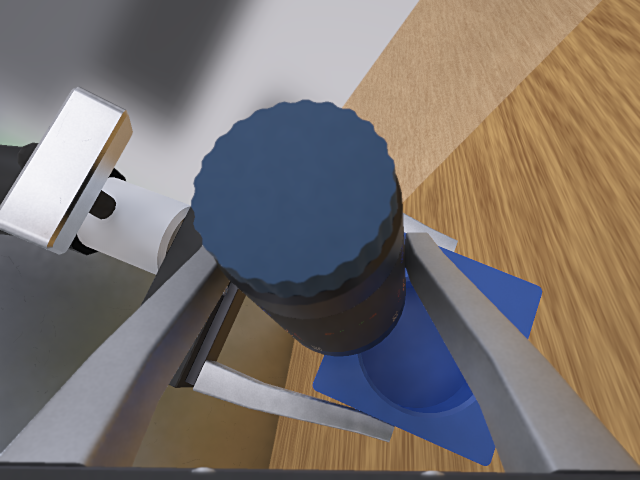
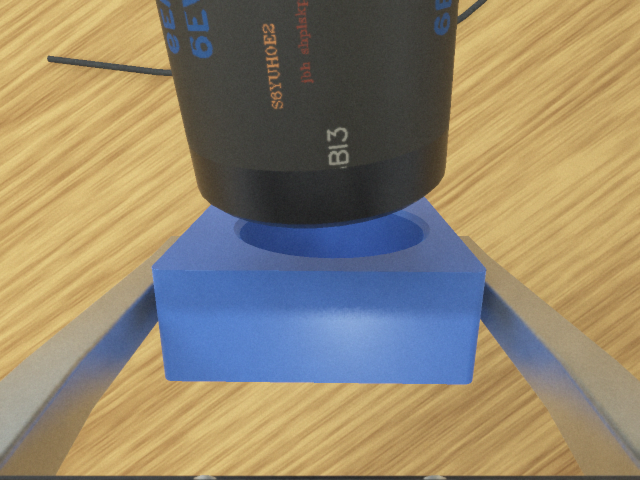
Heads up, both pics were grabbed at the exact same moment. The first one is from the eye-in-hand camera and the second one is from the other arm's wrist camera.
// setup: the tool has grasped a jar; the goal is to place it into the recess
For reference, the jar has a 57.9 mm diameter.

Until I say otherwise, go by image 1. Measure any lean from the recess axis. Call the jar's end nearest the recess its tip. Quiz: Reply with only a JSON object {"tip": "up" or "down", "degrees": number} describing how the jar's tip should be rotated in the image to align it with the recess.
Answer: {"tip": "up", "degrees": 8.5}
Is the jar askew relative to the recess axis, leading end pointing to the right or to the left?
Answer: Right
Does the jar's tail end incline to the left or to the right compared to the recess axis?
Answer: Left
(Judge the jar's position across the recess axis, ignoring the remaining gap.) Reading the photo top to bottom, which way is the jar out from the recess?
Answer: Toward the top
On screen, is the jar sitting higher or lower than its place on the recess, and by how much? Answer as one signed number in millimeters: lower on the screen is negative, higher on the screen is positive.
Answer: +21.7 mm
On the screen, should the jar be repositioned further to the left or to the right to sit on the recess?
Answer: It should be repositioned further to the right.
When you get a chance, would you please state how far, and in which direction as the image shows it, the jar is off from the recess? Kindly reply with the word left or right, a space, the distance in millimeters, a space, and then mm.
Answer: left 43.1 mm
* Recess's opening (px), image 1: (426, 343)
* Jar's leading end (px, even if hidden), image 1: (340, 291)
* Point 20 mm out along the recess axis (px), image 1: (435, 341)
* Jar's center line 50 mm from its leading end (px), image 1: (321, 250)
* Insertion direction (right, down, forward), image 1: [0.00, 0.26, 0.97]
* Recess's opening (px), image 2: (331, 223)
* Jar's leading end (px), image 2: (321, 172)
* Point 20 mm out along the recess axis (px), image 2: (331, 168)
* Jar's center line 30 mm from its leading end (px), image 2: (311, 37)
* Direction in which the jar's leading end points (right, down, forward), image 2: [0.07, 0.85, 0.52]
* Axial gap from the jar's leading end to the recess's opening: 27.3 mm
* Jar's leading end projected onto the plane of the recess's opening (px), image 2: (320, 276)
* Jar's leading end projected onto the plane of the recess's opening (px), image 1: (338, 299)
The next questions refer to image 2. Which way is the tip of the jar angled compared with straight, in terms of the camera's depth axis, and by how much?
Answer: Away from the camera, 12.7°
